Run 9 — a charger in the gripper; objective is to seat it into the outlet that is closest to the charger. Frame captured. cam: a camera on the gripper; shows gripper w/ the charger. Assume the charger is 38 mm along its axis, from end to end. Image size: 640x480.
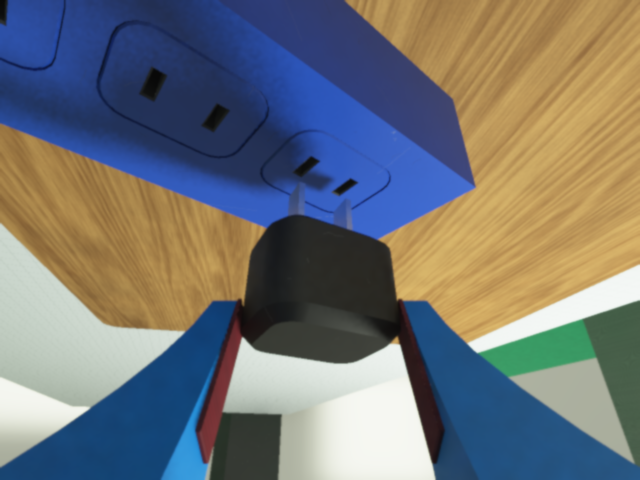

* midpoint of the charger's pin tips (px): (319, 197)
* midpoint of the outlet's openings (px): (325, 177)
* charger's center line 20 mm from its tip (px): (319, 265)
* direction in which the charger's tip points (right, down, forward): [0.00, -0.82, 0.57]
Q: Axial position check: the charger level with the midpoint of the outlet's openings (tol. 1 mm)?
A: no
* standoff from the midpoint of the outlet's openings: 4.8 mm
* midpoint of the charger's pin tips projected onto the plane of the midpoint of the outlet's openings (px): (320, 182)
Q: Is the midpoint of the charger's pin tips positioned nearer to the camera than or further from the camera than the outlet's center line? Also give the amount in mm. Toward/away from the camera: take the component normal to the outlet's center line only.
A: 2.0 mm further
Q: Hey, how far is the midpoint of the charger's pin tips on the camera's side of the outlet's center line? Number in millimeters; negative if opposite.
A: -2.0
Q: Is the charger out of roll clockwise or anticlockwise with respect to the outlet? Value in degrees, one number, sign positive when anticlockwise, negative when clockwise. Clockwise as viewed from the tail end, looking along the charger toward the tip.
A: +11.3
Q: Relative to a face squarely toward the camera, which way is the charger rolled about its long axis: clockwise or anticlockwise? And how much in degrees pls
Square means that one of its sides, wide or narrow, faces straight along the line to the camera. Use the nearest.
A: 27.7° clockwise
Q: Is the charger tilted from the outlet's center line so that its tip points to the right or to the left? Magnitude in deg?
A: 0.4° left
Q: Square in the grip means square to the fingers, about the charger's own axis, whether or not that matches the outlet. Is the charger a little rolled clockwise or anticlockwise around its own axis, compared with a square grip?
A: clockwise
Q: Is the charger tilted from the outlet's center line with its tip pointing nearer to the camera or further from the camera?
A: further
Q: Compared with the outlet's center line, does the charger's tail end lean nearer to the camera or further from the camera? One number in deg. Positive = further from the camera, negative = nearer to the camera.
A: -4.9
